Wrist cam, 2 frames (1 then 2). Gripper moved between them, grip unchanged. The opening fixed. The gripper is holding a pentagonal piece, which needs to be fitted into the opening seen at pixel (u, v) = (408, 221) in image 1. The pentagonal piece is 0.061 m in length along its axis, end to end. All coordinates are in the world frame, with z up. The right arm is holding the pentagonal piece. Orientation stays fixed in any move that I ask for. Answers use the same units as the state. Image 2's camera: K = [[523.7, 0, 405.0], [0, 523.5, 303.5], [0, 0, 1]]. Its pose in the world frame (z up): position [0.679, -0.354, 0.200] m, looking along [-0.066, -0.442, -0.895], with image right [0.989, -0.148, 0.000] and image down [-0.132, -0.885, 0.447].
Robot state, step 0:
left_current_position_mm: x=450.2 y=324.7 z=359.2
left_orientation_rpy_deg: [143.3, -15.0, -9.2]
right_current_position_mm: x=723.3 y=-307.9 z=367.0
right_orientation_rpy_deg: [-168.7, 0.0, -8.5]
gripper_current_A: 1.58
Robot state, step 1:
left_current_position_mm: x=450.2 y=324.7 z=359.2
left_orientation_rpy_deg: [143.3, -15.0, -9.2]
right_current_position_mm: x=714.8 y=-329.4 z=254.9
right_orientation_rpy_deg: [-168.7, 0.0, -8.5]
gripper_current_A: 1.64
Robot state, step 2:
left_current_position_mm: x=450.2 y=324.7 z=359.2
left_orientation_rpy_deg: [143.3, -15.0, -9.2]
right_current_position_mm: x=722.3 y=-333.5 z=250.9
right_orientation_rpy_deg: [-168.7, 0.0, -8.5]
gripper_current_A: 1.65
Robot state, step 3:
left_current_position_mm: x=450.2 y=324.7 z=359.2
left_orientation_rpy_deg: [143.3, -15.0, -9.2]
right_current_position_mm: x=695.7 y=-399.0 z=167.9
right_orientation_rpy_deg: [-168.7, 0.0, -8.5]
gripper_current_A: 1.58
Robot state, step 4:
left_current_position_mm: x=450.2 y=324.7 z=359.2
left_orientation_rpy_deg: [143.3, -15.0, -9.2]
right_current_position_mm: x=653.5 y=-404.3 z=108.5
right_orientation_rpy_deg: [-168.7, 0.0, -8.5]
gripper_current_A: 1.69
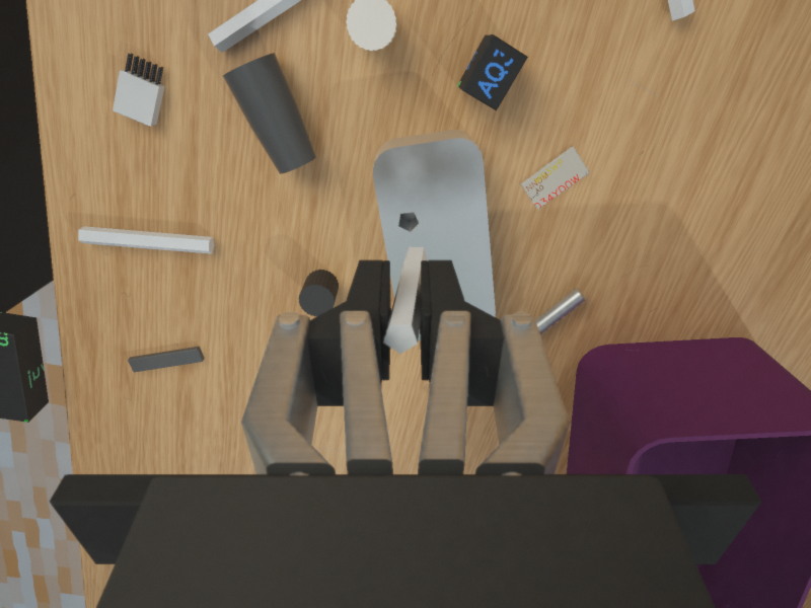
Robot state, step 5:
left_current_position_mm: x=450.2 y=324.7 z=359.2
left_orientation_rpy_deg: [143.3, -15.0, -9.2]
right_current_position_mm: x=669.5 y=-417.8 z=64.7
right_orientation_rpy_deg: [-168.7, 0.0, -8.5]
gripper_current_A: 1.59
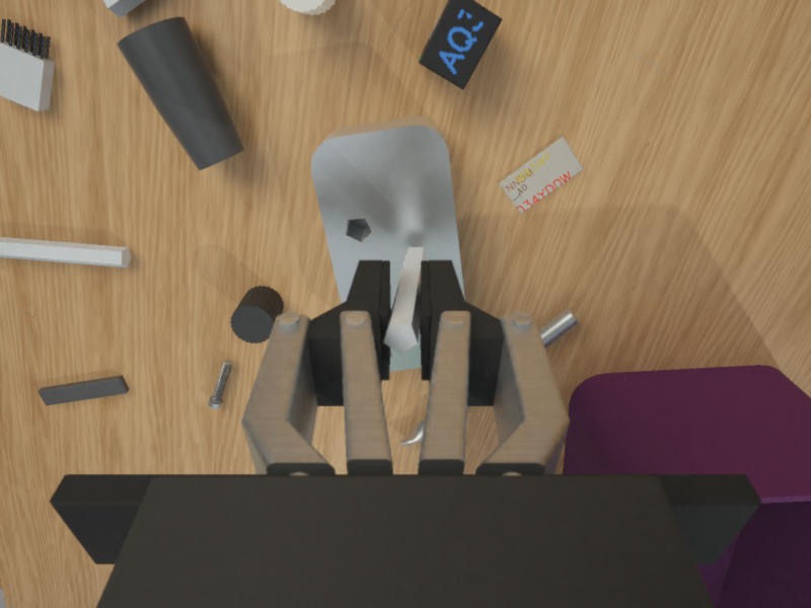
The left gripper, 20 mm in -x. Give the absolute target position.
x=430.2 y=324.7 z=359.2

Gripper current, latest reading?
1.59 A
